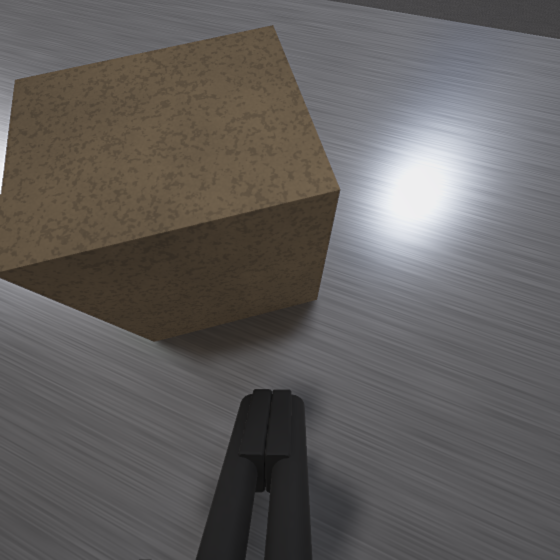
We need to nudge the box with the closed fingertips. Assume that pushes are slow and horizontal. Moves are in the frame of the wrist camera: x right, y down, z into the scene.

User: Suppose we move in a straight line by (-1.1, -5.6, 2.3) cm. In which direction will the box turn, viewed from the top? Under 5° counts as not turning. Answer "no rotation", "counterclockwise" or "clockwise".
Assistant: counterclockwise

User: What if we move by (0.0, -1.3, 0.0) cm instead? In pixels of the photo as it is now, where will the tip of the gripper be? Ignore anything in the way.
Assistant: (272, 374)

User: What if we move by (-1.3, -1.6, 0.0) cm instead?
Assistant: (243, 368)

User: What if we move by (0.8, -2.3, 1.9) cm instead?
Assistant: (289, 342)

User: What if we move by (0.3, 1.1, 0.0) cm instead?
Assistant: (280, 429)
